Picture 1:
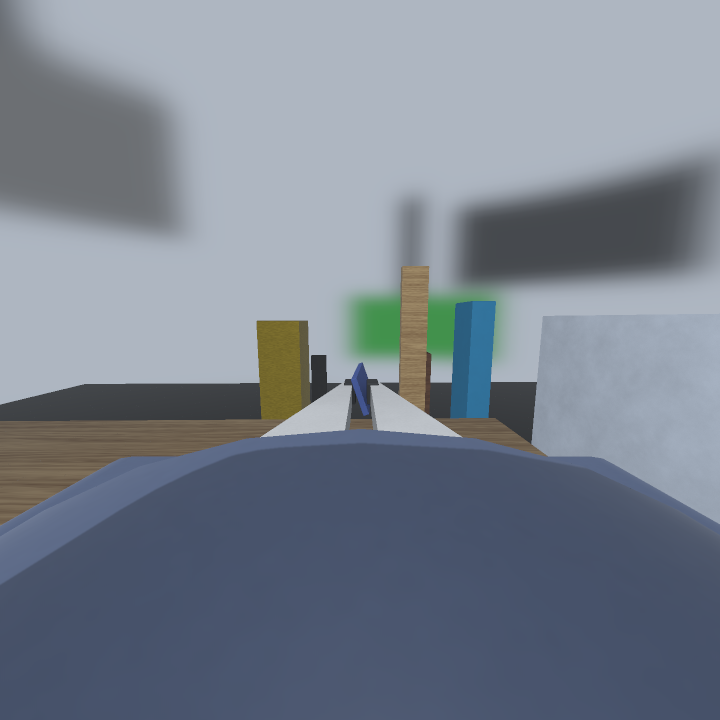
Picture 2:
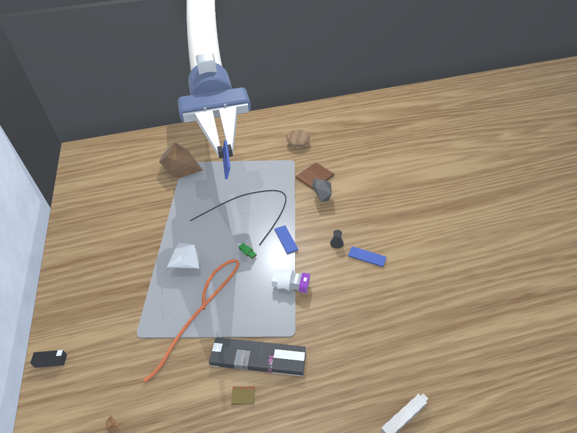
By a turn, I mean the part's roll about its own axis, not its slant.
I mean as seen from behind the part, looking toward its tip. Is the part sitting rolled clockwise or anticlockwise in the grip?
Anticlockwise
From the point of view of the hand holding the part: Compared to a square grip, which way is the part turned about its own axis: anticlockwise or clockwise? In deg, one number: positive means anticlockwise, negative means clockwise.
19
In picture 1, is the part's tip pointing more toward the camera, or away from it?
Away
